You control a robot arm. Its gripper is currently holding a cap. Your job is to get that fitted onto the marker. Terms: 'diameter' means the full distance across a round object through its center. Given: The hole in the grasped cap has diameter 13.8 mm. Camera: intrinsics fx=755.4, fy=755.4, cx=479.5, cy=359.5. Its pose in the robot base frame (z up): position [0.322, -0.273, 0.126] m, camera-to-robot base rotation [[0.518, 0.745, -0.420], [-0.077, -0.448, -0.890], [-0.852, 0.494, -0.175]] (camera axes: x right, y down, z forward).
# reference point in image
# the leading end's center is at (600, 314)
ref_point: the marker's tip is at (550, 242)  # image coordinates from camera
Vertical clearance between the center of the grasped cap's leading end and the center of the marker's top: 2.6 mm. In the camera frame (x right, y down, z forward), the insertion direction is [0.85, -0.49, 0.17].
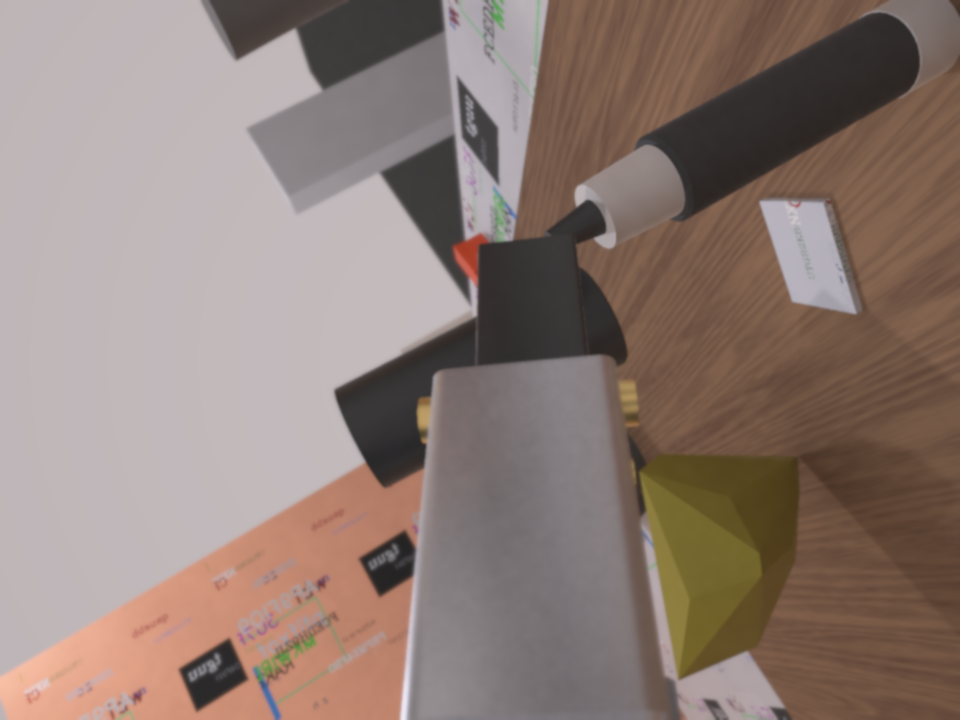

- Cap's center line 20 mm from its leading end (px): (484, 374)
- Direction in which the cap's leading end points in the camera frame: [0.89, -0.46, 0.06]
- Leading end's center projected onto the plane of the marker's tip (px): (614, 305)
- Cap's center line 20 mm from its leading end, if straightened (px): (489, 379)

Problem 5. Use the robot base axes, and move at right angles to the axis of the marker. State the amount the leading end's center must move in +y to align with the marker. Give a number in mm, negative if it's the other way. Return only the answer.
-3.5

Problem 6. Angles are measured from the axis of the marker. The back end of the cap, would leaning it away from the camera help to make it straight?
No

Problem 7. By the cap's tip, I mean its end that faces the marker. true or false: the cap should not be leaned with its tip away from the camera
false

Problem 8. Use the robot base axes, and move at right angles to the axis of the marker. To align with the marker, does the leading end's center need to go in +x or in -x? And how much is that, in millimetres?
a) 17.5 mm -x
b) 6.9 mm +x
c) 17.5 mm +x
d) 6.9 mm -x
a

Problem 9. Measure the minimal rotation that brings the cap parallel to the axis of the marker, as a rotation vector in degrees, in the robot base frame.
[-5, 5, 0]

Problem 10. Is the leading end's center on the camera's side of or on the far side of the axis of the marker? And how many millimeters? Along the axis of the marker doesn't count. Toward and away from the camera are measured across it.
11.1 mm to the camera's side

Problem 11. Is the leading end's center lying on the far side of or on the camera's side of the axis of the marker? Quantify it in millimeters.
11.1 mm to the camera's side

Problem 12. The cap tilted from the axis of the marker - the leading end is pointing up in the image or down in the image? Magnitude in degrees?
3° down

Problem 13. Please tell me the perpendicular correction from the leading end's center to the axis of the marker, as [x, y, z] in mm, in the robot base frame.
[-17.5, -3.5, 0.0]

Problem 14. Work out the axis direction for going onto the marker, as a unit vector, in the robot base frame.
[0.00, 0.00, -1.00]
